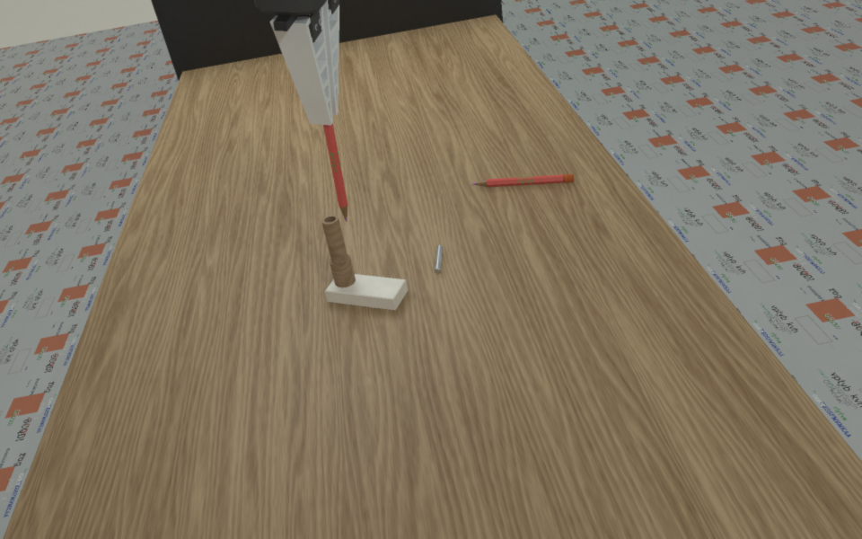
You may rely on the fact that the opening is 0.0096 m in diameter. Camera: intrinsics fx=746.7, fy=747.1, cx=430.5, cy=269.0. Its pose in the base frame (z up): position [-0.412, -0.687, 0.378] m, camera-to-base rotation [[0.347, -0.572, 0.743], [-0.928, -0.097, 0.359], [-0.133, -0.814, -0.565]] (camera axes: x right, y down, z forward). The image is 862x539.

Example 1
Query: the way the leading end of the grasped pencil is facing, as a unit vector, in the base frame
[0.00, 0.04, -1.00]
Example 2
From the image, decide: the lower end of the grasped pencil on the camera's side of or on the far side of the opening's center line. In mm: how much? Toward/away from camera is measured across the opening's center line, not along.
13.3 mm to the camera's side
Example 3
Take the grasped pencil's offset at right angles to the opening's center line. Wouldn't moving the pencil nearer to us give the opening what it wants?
No
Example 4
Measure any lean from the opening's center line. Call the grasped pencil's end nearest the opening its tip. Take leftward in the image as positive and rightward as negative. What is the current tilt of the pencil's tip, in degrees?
2.0°
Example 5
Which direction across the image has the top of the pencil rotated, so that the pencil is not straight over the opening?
Right
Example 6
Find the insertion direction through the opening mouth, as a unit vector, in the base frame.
[0.00, 0.00, -1.00]
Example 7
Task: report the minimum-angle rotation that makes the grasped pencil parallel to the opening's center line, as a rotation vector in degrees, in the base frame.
[-2, 0, 0]
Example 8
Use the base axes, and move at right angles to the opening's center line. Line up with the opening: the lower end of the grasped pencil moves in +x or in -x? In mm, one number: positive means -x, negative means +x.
-4.3
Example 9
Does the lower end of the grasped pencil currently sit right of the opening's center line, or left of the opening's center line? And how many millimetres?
12.6 mm right
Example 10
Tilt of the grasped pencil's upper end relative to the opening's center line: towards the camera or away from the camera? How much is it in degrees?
1.4° towards
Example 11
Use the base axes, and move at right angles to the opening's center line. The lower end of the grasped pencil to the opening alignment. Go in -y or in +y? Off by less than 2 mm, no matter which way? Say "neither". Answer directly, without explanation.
+y
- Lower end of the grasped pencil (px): (346, 221)
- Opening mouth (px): (329, 219)
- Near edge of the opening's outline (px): (330, 222)
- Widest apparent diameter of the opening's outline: 12 px
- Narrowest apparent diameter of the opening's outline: 6 px
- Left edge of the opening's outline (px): (324, 220)
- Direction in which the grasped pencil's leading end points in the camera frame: [0.09, 0.81, 0.58]
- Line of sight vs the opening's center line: 60.9°
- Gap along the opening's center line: 2.2 mm
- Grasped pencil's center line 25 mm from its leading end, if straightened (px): (340, 194)
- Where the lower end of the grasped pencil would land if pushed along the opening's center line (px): (346, 223)
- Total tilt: 2.4°
